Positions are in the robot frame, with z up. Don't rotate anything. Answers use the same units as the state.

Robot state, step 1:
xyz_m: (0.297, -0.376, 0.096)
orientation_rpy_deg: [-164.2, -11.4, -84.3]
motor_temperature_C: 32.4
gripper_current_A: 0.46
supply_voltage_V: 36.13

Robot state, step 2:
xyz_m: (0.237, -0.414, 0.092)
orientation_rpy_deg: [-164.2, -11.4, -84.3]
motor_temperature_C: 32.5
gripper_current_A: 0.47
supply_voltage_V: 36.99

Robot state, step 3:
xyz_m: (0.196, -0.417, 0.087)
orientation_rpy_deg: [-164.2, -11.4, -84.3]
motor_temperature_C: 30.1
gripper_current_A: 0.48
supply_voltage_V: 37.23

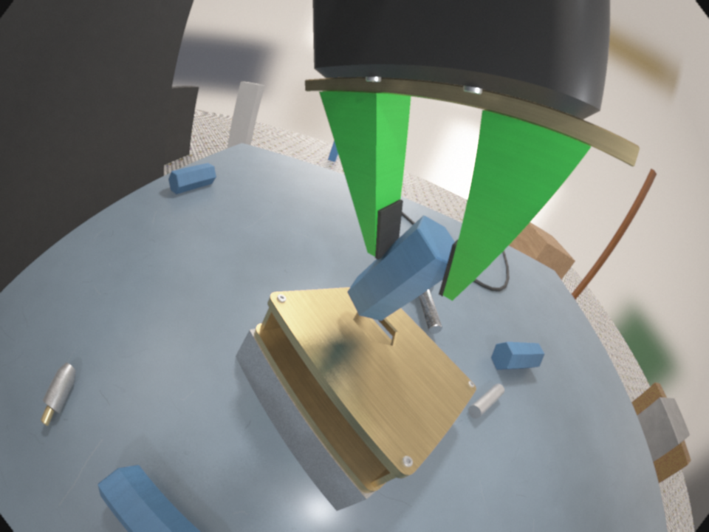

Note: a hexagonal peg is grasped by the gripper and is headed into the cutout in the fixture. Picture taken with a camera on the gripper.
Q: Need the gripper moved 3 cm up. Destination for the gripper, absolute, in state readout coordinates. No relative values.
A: (0.196, -0.417, 0.117)
